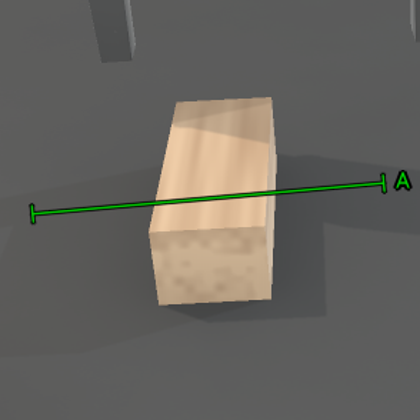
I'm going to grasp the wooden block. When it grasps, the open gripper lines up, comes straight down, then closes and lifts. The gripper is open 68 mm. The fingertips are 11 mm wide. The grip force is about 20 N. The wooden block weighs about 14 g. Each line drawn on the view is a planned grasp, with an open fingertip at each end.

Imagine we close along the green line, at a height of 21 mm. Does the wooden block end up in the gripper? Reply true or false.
false
